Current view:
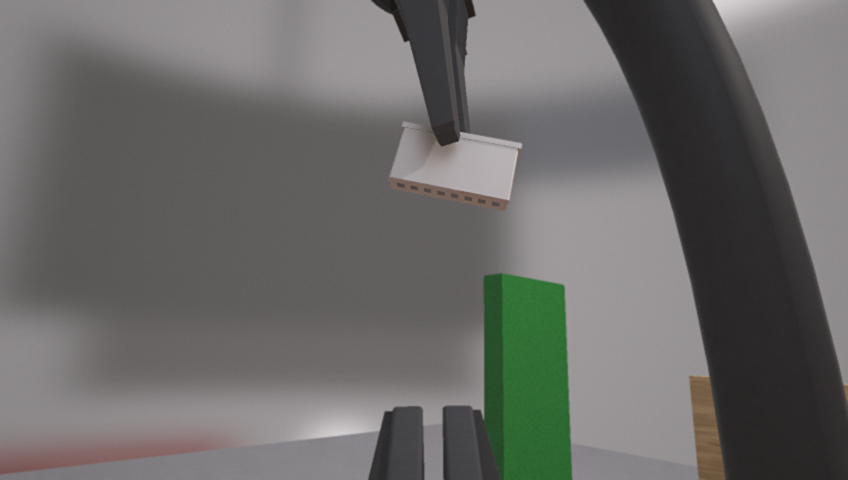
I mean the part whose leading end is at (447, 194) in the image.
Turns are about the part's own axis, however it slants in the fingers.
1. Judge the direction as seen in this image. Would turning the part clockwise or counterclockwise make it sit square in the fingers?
Counterclockwise

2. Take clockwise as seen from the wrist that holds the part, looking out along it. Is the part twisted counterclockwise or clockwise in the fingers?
Counterclockwise

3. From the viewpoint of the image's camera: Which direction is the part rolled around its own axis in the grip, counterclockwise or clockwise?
Clockwise

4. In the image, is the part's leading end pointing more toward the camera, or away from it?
Toward
